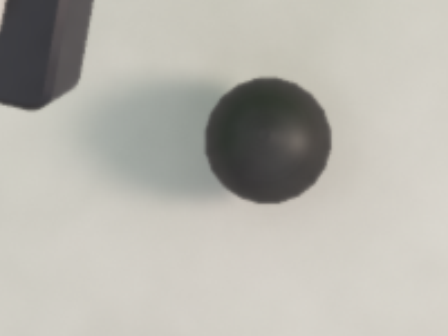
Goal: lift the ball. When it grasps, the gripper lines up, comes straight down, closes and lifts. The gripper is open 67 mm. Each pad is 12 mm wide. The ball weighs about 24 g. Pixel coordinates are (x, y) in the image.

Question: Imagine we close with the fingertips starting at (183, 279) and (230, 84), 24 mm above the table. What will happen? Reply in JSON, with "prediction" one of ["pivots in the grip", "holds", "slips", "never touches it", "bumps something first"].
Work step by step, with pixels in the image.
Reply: Way in: a finger hits the ball at (245, 85).
Answer: {"prediction": "bumps something first"}
